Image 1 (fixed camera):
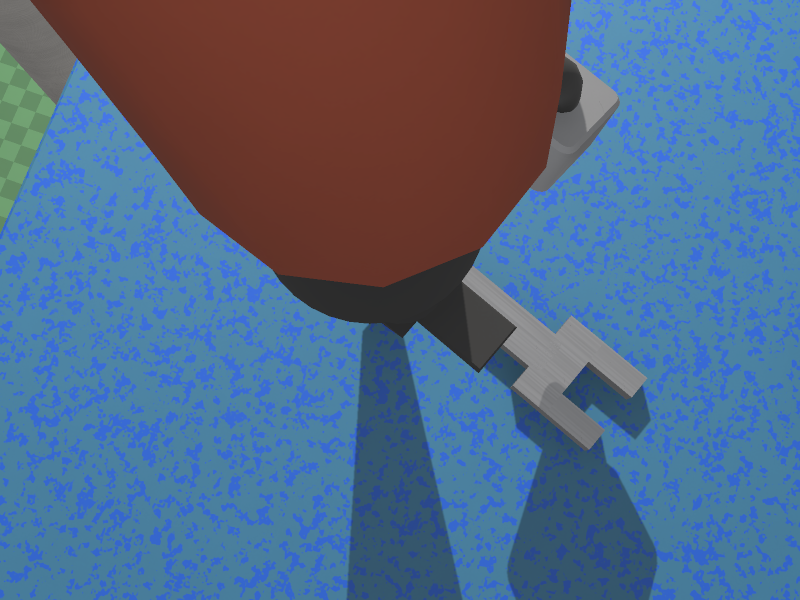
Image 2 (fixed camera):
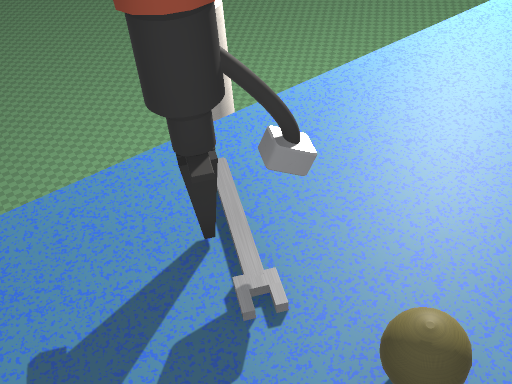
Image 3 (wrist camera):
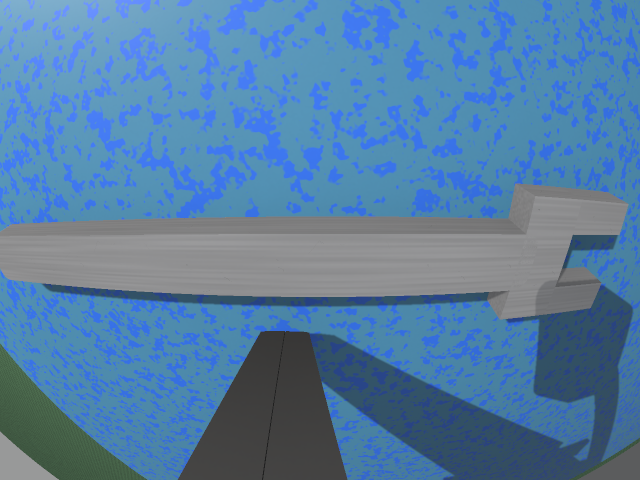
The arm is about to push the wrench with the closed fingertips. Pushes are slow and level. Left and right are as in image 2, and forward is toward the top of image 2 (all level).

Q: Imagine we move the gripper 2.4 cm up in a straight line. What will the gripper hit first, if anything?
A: Nothing
